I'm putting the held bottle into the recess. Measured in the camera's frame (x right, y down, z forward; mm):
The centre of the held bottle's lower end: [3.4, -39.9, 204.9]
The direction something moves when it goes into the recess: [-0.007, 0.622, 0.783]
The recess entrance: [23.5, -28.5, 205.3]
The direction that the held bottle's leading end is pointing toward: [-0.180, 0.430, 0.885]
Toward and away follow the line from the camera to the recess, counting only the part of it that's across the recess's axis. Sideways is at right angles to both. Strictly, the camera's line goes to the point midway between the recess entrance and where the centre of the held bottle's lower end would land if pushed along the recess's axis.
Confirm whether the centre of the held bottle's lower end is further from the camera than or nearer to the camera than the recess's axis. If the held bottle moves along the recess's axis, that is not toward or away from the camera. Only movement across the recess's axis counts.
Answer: further
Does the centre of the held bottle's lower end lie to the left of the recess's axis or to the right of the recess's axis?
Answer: left
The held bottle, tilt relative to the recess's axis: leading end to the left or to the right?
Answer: left
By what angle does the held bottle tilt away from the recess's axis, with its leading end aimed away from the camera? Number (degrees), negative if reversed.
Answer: 11.6
